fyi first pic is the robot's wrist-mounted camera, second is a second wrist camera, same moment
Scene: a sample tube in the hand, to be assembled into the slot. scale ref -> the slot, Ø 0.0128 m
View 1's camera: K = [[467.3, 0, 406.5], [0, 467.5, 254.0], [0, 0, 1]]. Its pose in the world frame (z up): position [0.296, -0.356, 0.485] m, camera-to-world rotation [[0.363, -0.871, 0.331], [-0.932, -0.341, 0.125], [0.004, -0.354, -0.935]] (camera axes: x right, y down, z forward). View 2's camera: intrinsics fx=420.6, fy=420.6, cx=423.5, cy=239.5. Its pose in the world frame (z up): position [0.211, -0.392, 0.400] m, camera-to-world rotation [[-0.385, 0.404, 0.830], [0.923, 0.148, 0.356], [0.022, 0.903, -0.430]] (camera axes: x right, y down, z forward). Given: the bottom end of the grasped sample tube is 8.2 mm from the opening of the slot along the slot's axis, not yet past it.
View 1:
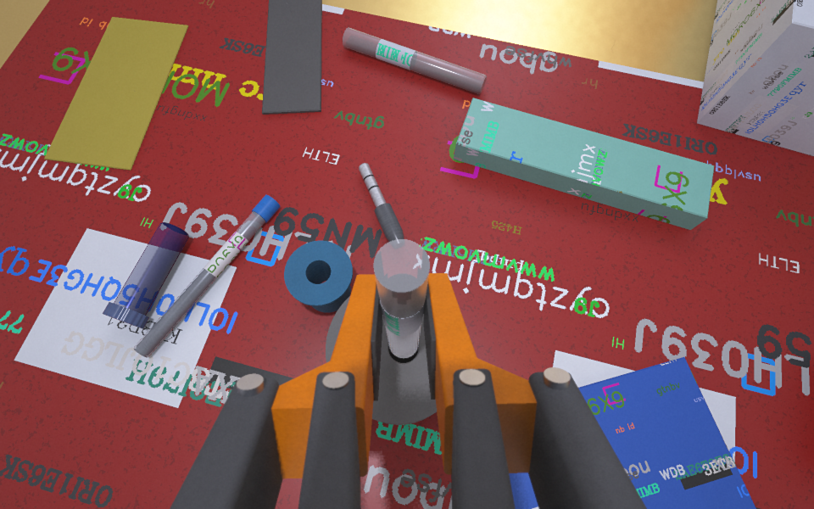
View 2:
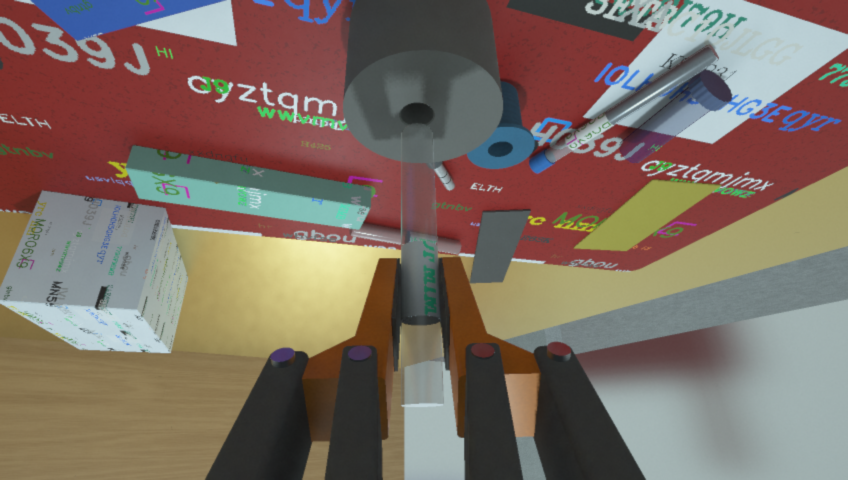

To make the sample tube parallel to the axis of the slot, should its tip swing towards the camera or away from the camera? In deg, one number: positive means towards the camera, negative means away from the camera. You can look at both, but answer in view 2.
0
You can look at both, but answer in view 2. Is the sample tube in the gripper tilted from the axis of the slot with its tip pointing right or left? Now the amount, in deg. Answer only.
0 deg
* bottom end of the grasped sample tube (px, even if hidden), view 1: (403, 343)
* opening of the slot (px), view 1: (403, 347)
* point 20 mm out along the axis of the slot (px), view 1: (403, 338)
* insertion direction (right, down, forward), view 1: [0.00, 0.35, 0.94]
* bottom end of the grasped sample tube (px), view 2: (417, 132)
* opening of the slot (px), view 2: (417, 115)
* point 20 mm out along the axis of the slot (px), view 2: (417, 158)
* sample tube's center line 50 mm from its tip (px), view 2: (419, 255)
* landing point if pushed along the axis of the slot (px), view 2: (416, 115)
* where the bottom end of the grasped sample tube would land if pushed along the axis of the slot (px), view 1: (403, 346)
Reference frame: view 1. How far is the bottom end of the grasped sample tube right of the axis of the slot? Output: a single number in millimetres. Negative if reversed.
0
